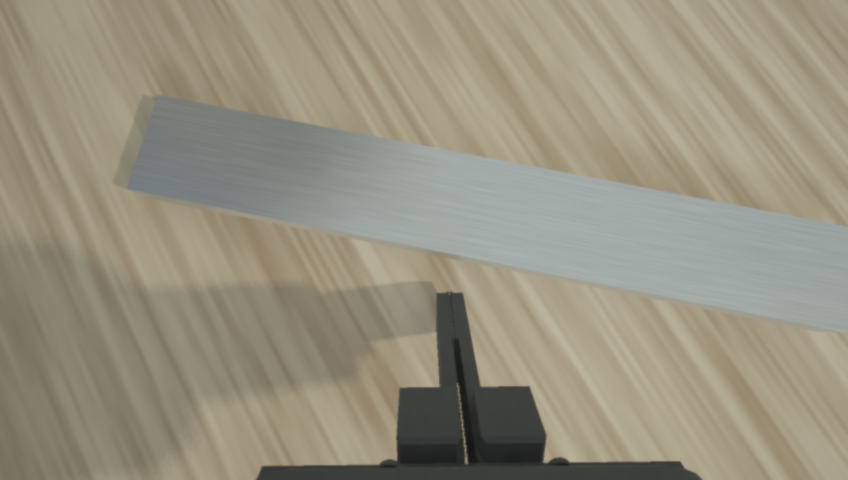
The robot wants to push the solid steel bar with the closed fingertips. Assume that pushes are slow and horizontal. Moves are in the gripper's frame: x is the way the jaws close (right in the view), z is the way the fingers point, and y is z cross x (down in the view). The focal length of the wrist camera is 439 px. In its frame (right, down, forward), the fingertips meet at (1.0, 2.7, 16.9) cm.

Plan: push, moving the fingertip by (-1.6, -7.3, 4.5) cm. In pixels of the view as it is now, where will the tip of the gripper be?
(406, 104)

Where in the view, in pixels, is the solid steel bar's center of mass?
(483, 211)

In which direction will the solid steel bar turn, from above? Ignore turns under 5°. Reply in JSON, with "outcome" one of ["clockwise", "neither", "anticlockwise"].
{"outcome": "clockwise"}

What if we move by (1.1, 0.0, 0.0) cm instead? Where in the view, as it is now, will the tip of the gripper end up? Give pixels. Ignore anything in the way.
(479, 310)

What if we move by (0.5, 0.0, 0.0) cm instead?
(463, 311)

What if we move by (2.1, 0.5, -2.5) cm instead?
(517, 360)
